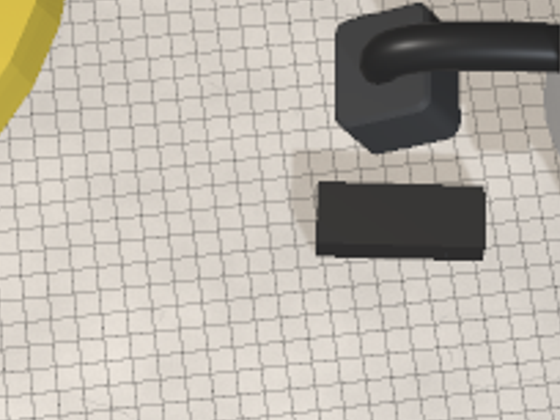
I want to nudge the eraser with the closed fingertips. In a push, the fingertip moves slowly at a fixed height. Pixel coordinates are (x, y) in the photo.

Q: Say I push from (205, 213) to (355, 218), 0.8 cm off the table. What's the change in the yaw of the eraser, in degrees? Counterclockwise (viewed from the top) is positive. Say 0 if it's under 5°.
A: 0
